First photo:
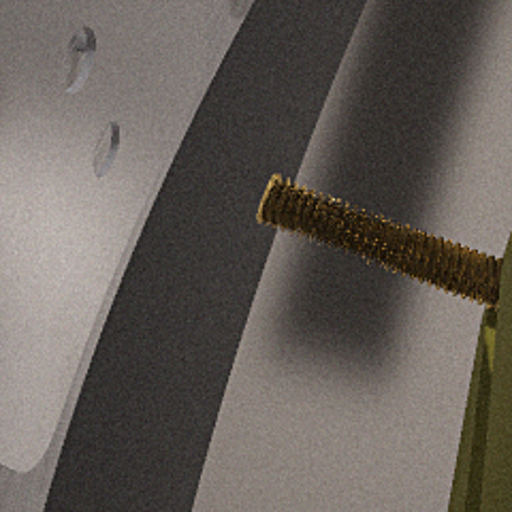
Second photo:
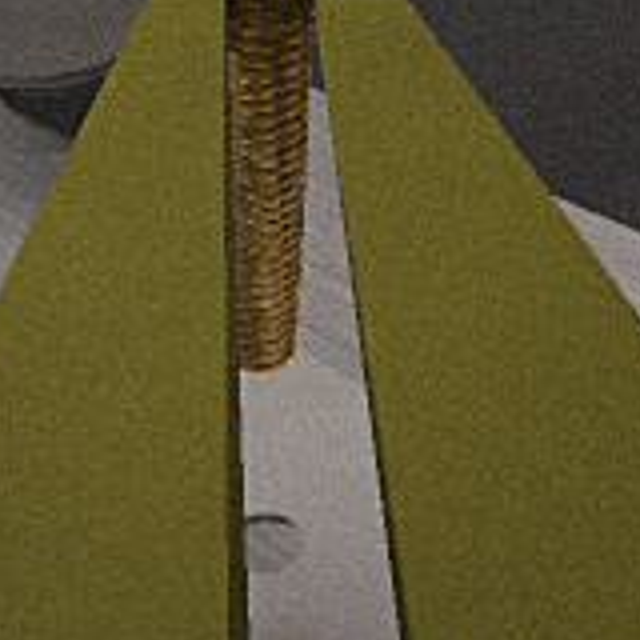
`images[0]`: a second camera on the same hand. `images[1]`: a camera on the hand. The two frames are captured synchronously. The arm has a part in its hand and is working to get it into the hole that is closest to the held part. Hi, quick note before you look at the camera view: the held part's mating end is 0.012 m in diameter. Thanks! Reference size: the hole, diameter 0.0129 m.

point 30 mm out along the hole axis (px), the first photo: [227, 185]
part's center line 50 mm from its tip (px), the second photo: [265, 34]
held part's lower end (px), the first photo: [265, 197]
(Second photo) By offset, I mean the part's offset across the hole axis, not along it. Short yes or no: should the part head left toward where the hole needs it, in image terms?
Yes
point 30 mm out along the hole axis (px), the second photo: [249, 407]
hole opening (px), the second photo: [264, 542]
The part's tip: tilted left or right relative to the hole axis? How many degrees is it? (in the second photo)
left, 5.7 degrees
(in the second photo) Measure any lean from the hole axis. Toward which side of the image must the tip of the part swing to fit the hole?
Right
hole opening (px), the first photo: [106, 149]
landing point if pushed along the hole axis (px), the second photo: [274, 527]
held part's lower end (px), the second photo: [255, 350]
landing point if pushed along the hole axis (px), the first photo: [112, 152]
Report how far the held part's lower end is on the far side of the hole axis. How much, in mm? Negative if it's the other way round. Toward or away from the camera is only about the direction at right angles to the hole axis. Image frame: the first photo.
3.5
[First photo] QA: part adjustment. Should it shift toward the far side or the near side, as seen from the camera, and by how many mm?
Near side, 3.5 mm
